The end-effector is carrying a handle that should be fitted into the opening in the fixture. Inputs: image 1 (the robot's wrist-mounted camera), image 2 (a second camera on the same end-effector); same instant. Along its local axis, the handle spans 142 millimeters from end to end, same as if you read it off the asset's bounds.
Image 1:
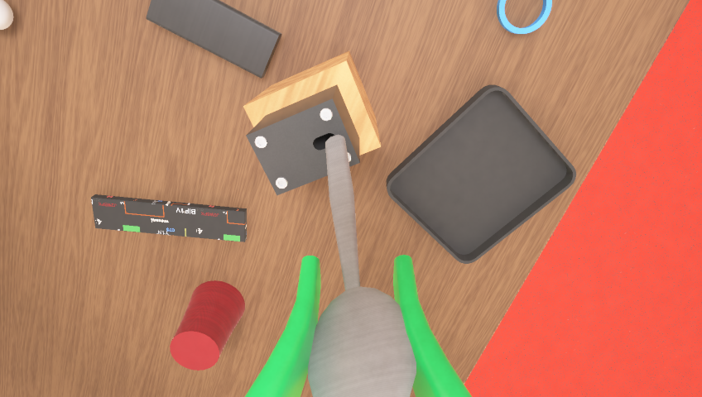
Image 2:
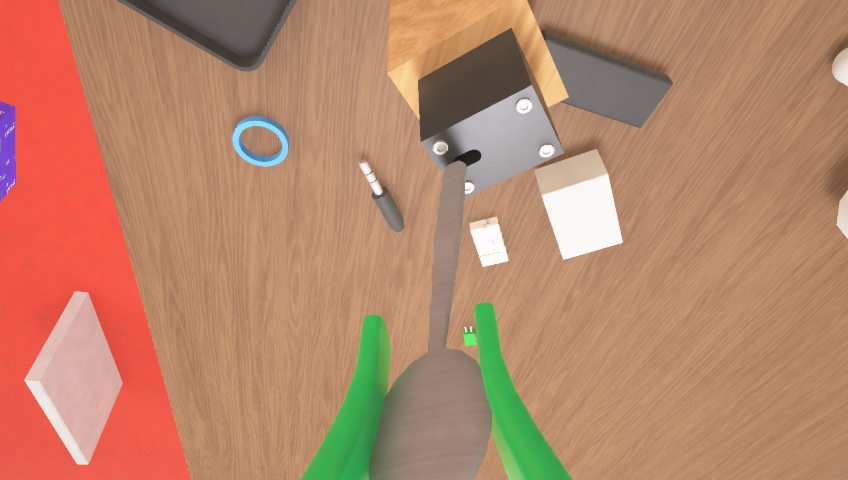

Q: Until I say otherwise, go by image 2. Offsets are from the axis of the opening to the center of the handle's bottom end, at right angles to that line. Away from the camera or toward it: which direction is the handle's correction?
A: Toward the camera.
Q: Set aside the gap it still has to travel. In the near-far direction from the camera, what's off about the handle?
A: It's too far from the camera.
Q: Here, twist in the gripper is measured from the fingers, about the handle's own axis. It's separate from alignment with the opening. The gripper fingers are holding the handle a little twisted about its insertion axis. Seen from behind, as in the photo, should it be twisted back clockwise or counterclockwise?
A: Clockwise
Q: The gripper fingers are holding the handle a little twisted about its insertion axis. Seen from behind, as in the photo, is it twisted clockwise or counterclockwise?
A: Counterclockwise
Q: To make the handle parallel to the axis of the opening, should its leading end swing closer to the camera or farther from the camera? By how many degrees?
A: Closer, 11.5°
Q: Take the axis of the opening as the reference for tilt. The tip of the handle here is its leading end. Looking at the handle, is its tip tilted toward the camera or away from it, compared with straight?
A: away
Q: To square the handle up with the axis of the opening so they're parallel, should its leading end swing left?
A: Yes
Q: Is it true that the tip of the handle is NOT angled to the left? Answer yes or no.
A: yes
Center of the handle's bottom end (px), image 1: (334, 138)
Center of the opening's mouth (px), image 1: (324, 141)
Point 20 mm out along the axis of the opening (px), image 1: (321, 153)
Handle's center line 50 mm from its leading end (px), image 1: (341, 194)
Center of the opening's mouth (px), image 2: (467, 159)
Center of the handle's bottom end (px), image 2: (455, 165)
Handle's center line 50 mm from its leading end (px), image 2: (448, 235)
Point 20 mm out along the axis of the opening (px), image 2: (472, 191)
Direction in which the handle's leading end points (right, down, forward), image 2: [0.10, -0.56, 0.82]
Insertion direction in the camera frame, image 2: [-0.02, -0.71, 0.71]
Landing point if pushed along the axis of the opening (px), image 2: (455, 164)
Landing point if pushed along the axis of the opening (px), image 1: (334, 137)
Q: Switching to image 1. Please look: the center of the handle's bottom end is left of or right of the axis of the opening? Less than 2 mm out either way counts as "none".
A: Right
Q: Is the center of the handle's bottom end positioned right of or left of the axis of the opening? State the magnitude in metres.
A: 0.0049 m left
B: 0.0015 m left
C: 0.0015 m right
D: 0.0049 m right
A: D
